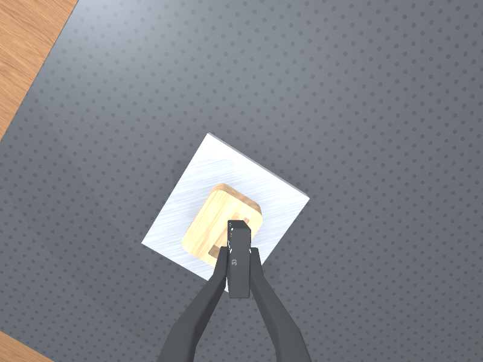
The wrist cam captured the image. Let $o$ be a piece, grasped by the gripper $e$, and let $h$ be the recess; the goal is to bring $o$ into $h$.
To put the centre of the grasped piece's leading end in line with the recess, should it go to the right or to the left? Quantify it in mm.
left, 5.9 mm

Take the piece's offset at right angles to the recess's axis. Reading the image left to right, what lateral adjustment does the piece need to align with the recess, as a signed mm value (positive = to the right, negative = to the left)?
-5.9 mm

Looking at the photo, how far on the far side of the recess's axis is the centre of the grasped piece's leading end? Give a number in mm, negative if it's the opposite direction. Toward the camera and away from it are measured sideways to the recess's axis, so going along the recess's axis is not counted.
3.9

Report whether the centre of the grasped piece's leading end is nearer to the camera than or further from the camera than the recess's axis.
further

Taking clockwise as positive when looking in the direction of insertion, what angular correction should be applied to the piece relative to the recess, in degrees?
31°

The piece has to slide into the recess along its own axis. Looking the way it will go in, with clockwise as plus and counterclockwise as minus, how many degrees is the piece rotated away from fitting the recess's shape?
-31°

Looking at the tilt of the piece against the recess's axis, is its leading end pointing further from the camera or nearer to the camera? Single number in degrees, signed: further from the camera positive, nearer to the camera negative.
15

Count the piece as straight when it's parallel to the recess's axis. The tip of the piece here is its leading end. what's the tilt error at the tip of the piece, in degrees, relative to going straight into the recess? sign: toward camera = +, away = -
-15°
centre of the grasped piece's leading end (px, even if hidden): [235, 247]
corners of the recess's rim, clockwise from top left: [235, 211], [250, 220], [221, 261], [207, 253]
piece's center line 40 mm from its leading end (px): [239, 261]
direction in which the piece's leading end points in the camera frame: [-0.09, 0.03, 1.00]
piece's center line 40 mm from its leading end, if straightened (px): [233, 277]
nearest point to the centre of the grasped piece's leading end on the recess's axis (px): [227, 241]
